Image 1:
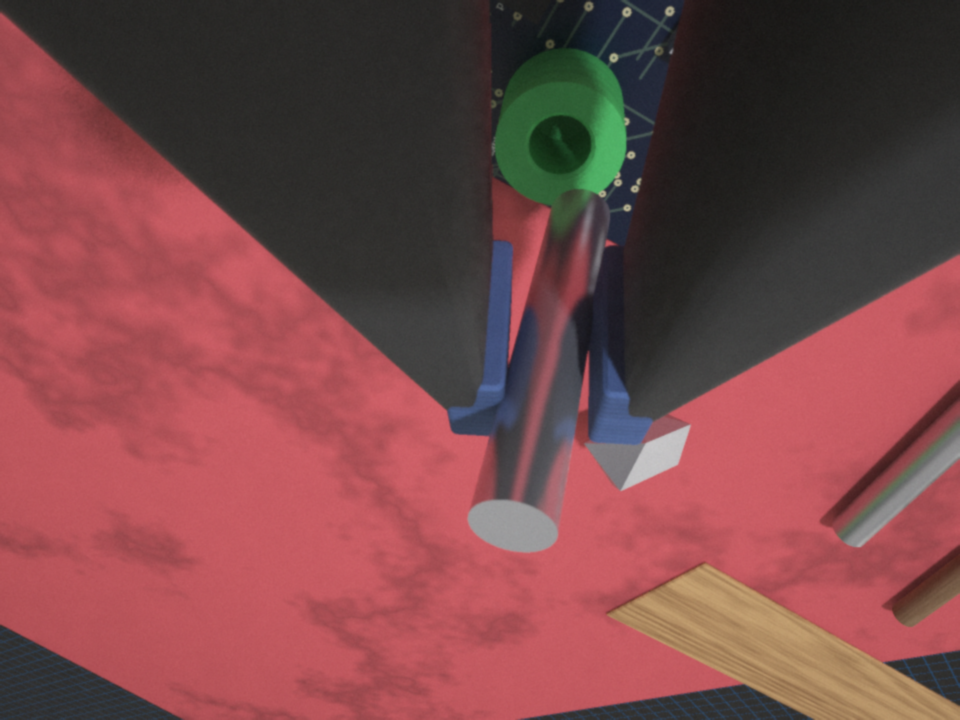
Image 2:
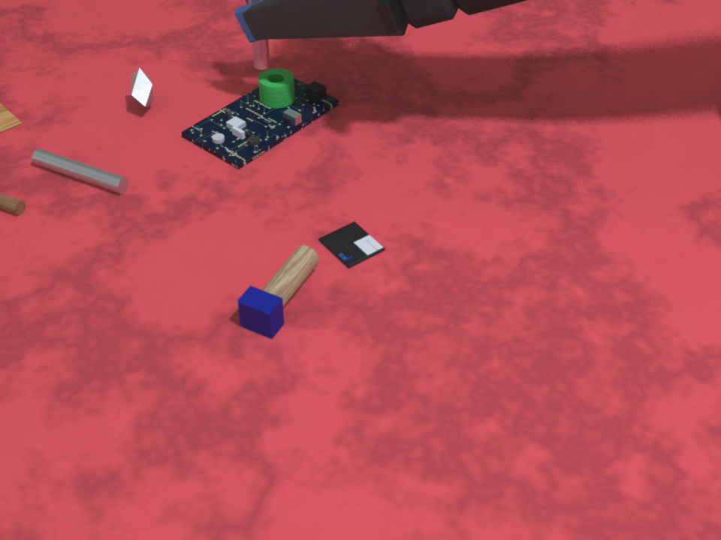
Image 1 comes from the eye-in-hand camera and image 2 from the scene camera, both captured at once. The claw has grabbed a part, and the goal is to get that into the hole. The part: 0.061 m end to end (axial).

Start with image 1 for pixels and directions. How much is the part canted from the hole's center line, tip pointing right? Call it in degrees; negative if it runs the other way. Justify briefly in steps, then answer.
Tip at (580, 215)
50 mm back along its center line: (528, 450)
If it were straight, that would be at (575, 442)
The difference has a component of 46.6 px left
At about 8.7 px/mm, that's 46.6 / 8.7 = 5.4 mm
Its rear end leans asin(5.4 / 50) = 6° that way, so its tip points right
=> 6

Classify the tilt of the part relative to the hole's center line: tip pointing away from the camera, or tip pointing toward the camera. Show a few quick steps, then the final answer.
Tip at (580, 215)
50 mm back along its center line: (528, 450)
If it were straight, that would be at (575, 442)
The difference has a component of 13.3 px away from the camera
At about 5.76 px/mm, that's 13.3 / 5.76 = 2.3 mm
Its rear end leans asin(2.3 / 50) = 3° that way, so its tip points toward the camera
=> Toward

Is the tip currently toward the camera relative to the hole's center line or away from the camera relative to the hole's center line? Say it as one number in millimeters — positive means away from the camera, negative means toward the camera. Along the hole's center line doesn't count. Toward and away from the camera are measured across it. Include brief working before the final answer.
Image 1: tip at (580, 215), hole at (559, 147)
Image 2: tip at (262, 66), hole at (276, 77)
Let g be the gap along the axis, d the offset away from image 1's camera, and s the offset to the right in image 1
s ≈ 3.8 mm
In image 1 it looks 10.5 mm out along the axis: 0.43 g + 0.9 d - 0.03 s = 10.5
In image 2 it looks 7.2 mm out along the axis: 0.85 g + 0.14 d - 0.51 s = 7.2
Solving: g = 9.6 mm, d = 7.2 mm
=> 7.2
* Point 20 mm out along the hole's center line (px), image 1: (555, 207)
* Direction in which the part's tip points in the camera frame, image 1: [0.21, -0.70, 0.69]
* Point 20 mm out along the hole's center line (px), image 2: (274, 49)
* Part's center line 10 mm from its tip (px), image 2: (260, 50)
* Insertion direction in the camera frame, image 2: [-0.01, 0.72, 0.69]
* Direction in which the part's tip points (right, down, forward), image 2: [0.02, 0.79, 0.61]
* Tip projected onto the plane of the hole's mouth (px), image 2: (263, 79)
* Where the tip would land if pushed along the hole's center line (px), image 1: (580, 186)

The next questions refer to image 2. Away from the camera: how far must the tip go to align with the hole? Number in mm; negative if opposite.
1.7

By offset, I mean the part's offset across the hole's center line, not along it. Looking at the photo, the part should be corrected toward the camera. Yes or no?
No
